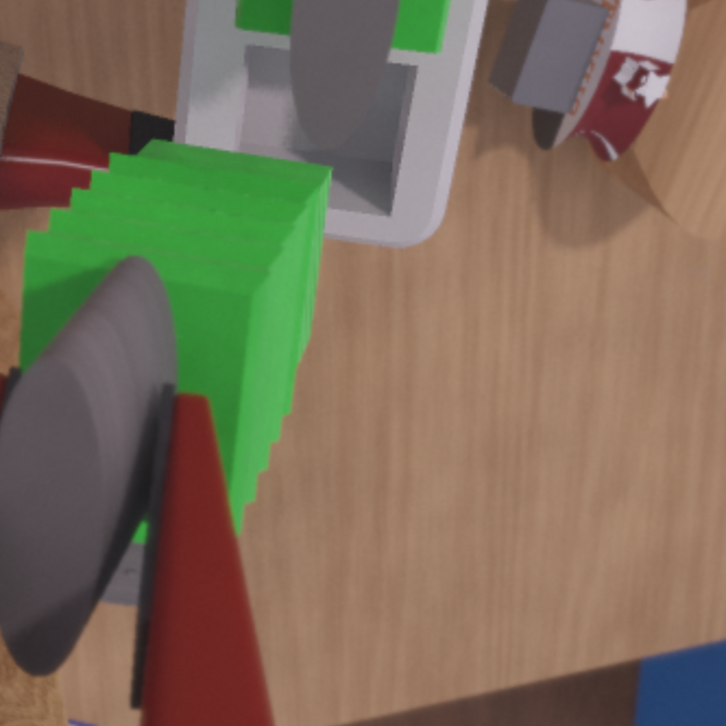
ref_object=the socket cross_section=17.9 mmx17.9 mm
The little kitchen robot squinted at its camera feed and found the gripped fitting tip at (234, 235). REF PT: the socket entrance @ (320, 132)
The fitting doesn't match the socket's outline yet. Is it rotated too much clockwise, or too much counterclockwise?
It's rotated too much counterclockwise.

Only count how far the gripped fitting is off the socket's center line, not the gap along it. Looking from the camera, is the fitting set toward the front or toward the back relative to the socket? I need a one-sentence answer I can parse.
It is set toward the back.

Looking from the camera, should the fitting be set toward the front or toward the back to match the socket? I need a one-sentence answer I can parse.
It should be set toward the front.

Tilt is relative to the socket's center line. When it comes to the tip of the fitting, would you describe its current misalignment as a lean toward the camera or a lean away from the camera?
Away

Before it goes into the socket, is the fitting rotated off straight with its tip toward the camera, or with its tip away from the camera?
It's rotated with its tip away from the camera.

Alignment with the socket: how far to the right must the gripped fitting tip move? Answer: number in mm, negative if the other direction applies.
6.8
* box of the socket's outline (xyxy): [228, 44, 418, 217]
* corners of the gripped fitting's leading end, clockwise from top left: (159, 141), (328, 167), (307, 328), (145, 298)
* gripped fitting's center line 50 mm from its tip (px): (70, 483)
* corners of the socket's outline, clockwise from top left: (245, 44), (418, 65), (390, 217), (228, 194)
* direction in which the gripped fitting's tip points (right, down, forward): [0.28, -0.32, 0.90]
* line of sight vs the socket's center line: 25°
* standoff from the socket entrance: 20.9 mm
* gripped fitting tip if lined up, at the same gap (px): (308, 226)
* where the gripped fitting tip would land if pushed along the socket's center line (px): (253, 141)
